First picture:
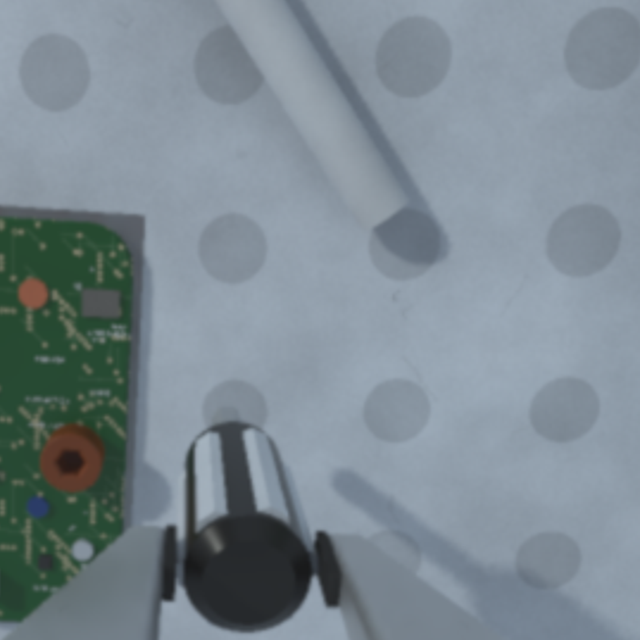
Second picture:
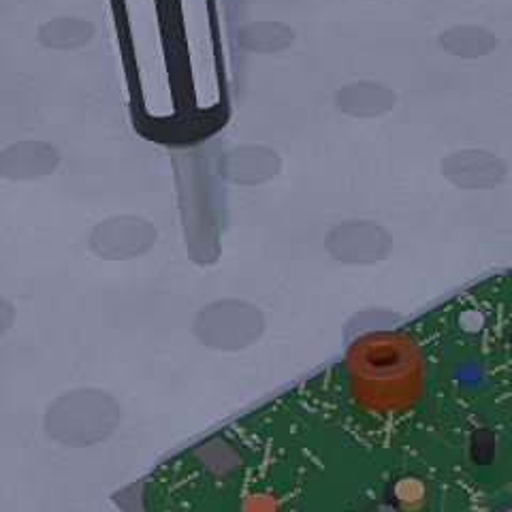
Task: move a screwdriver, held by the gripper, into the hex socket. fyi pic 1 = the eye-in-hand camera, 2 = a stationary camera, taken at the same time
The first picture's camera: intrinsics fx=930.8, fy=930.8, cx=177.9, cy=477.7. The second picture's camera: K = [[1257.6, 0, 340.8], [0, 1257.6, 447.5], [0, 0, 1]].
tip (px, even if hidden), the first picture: (226, 419)
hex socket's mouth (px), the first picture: (70, 463)
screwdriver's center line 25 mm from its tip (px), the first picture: (230, 450)
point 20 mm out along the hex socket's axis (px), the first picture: (61, 490)
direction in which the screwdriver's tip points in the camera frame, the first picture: [0.01, -0.34, 0.94]
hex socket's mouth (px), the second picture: (382, 353)
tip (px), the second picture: (205, 257)
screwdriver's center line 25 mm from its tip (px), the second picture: (189, 164)
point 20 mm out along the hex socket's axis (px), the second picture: (379, 283)
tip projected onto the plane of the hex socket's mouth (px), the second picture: (213, 302)
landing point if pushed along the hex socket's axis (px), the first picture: (224, 404)
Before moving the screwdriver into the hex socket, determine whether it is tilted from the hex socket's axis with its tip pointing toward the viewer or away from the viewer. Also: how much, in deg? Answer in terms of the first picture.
0°
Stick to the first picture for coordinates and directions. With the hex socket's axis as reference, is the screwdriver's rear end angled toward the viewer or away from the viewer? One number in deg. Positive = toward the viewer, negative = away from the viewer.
0
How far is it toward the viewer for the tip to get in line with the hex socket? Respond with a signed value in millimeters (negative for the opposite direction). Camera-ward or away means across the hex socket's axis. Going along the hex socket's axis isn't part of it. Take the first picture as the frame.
-22.5
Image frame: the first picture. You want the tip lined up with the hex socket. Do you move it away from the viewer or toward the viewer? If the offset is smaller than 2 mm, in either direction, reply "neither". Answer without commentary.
away
